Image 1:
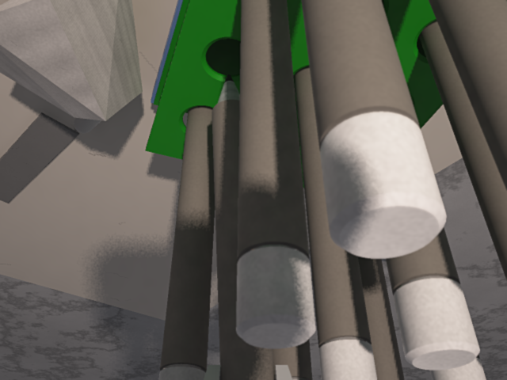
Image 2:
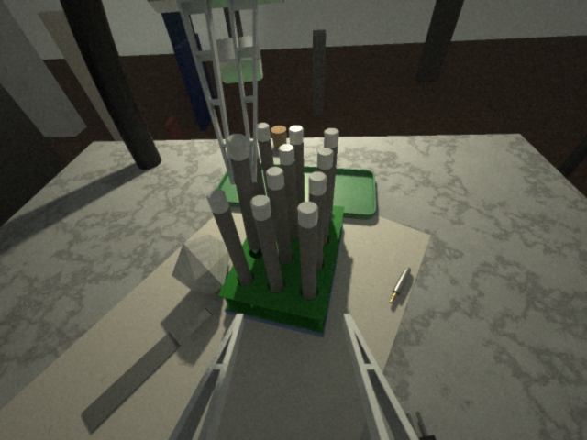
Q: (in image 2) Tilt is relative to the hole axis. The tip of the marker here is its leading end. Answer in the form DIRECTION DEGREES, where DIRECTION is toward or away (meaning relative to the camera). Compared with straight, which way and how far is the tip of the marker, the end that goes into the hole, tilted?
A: away 5
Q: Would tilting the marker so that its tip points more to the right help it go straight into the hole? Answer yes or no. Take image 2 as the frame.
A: yes
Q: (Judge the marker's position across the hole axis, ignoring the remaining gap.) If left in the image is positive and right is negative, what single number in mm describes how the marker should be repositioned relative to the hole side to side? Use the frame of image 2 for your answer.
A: -1.0 mm
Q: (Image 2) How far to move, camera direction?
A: 4.5 mm away from the camera.
